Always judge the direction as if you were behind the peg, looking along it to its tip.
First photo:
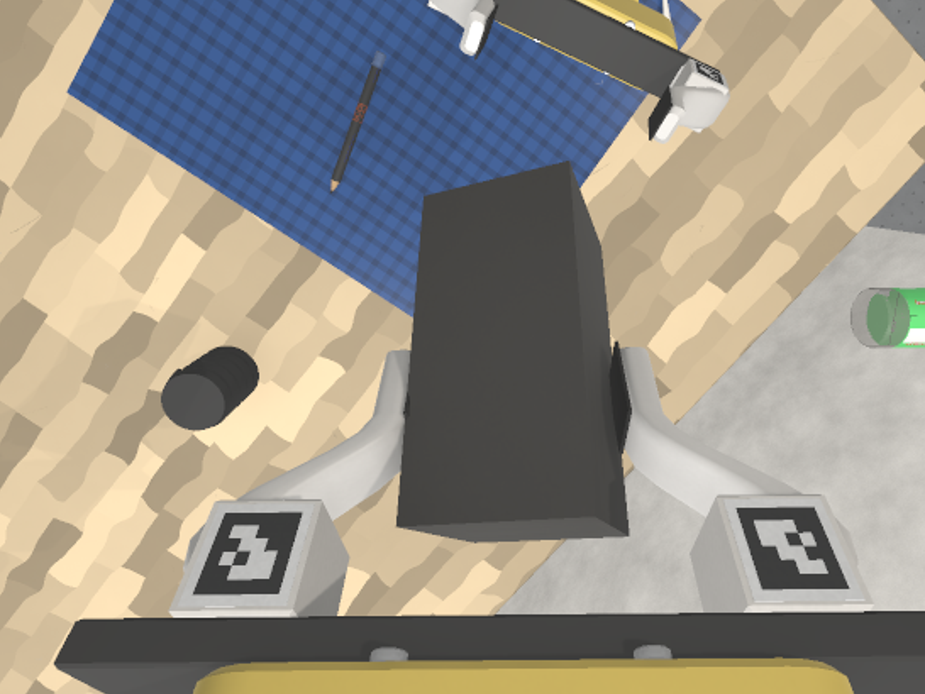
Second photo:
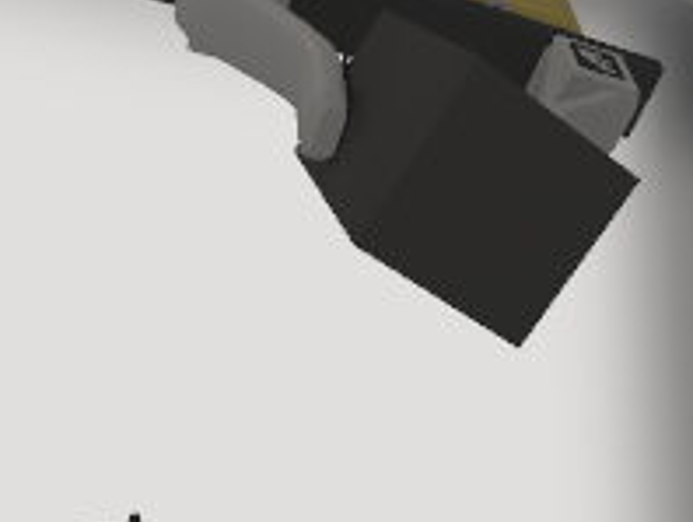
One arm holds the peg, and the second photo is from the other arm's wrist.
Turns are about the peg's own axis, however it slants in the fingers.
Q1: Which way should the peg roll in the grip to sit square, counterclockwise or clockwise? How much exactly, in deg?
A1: Clockwise, 19°
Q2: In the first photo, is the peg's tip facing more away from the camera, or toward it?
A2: Away
